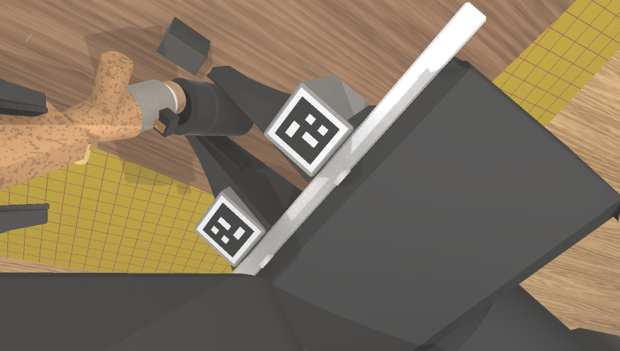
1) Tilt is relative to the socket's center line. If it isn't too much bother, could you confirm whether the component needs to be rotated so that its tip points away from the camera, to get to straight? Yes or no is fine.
No
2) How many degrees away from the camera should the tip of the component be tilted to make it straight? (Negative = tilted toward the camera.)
-9°
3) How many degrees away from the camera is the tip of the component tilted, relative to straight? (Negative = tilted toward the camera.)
9°
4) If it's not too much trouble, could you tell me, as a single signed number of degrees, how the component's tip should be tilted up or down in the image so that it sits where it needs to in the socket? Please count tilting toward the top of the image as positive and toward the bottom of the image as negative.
-17°
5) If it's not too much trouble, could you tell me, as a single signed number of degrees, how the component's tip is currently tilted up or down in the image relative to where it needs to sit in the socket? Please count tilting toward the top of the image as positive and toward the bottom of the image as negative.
+17°
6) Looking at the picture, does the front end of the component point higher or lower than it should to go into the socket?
higher
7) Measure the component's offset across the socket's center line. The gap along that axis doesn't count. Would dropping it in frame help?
Yes
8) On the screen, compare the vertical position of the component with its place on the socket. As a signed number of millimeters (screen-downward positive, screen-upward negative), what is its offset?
-2.4 mm
